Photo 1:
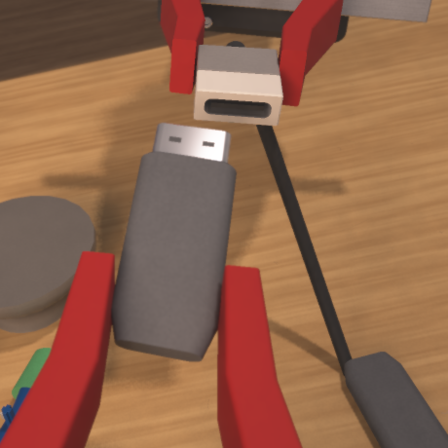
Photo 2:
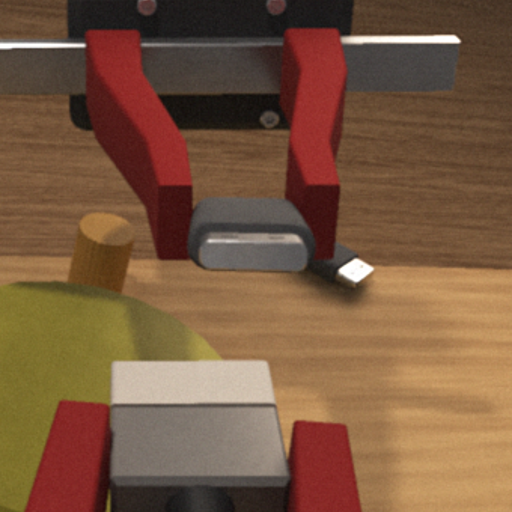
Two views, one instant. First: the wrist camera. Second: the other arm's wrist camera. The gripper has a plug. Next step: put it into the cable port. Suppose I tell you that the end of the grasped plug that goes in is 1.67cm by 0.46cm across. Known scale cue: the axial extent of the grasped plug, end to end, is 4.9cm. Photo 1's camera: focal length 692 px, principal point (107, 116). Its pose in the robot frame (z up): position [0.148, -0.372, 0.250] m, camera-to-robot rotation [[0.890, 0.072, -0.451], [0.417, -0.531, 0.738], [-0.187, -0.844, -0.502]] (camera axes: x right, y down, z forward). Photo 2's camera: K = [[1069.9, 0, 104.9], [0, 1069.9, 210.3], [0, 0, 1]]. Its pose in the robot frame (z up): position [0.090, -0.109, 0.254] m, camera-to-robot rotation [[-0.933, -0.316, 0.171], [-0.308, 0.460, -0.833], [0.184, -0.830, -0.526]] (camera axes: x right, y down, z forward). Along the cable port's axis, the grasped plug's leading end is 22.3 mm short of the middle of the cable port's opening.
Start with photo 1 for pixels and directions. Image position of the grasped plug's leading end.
(193, 131)

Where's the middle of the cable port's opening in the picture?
(237, 108)

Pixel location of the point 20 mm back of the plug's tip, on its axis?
(180, 211)

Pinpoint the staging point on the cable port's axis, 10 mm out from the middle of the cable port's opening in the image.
(238, 131)

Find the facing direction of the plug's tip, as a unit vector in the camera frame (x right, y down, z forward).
[0.20, -0.83, 0.52]

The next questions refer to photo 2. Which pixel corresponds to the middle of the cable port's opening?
(188, 387)

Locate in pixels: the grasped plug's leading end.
(253, 255)

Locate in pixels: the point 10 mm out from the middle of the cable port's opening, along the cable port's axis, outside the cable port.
(184, 345)

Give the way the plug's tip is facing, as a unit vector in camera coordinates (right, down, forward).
[-0.10, 0.13, -0.99]

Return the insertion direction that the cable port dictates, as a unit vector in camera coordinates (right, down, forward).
[-0.01, 0.48, -0.88]

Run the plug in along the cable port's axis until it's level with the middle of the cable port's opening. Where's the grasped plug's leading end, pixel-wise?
(270, 340)

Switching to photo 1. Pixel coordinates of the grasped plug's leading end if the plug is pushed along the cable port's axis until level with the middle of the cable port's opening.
(196, 78)

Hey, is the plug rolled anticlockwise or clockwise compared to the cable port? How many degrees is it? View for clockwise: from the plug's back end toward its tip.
0°

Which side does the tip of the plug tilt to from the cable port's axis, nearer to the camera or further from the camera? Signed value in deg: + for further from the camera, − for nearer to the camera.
-21

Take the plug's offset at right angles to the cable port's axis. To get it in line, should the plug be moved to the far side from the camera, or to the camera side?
To the far side from the camera, 9.0 mm.

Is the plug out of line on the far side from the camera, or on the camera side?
On the camera side, 9.0 mm.

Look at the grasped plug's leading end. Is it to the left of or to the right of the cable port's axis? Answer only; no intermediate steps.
left

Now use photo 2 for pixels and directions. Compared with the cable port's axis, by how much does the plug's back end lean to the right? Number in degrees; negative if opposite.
1

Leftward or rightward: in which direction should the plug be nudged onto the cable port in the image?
Leftward

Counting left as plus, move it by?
12.2 mm
